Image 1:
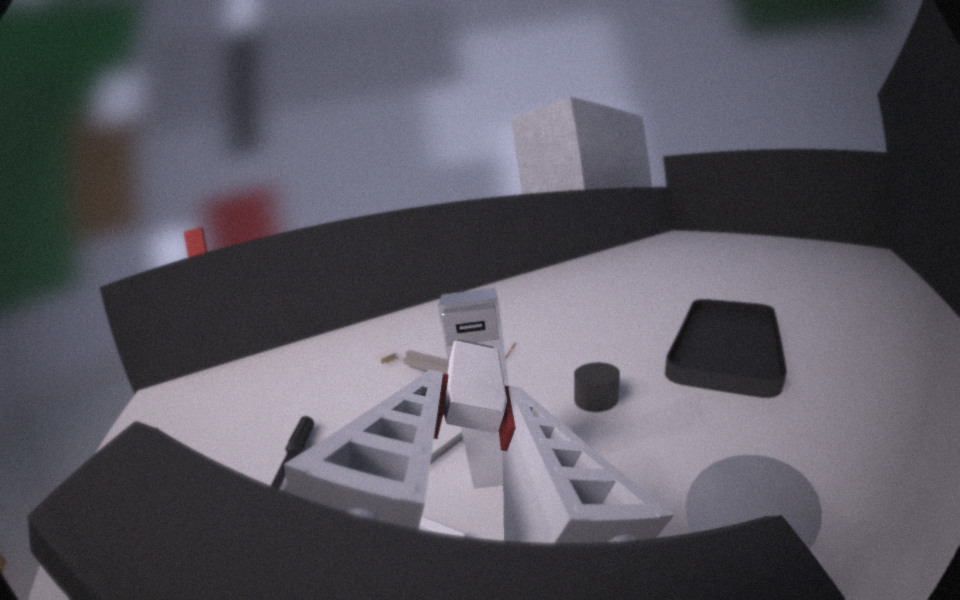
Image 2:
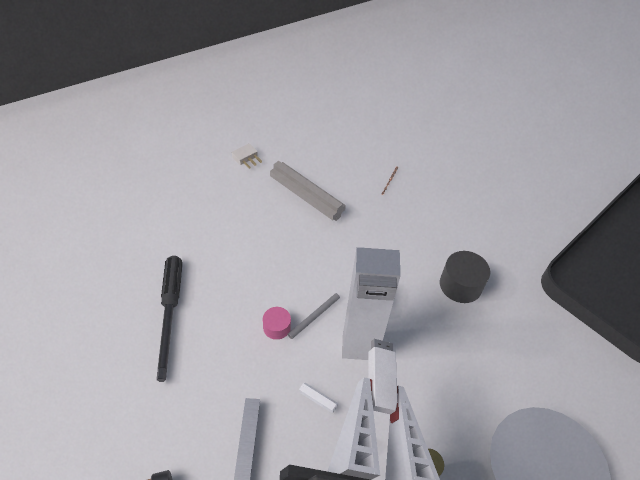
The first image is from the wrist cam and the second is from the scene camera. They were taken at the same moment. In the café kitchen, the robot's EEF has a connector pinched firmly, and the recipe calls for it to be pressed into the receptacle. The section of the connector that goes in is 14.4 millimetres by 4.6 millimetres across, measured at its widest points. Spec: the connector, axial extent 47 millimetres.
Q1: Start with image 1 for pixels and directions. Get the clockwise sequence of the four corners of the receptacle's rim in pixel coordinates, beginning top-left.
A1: [455, 324], [484, 320], [486, 330], [456, 333]
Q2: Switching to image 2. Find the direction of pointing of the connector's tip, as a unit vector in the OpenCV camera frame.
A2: [0.05, -0.79, 0.62]
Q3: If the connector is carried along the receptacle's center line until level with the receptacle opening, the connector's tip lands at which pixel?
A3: [381, 288]
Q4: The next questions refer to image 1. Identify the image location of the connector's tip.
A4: [473, 347]
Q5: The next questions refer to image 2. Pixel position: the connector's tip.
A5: [382, 342]
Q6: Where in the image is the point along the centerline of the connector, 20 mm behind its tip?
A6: [382, 369]
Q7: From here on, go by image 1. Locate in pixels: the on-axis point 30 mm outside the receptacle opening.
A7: [470, 350]
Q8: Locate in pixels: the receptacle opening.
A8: [470, 327]
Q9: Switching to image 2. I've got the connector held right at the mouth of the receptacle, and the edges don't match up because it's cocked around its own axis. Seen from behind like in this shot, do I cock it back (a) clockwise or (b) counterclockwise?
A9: b
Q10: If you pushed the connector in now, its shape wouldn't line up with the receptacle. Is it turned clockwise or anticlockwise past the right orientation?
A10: It's turned clockwise past it.
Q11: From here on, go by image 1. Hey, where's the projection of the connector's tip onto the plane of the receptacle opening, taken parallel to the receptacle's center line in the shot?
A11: [473, 313]
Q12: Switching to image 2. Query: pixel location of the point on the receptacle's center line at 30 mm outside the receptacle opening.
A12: [376, 329]
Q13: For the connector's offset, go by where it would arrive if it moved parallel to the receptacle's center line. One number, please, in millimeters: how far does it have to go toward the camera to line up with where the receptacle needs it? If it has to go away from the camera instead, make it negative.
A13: -7 mm
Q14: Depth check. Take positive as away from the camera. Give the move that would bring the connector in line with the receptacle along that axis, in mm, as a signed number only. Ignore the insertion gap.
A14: +7
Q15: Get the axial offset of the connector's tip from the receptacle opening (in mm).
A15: 43 mm
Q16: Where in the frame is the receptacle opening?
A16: [376, 293]
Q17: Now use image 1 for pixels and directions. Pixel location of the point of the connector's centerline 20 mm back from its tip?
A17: [474, 371]
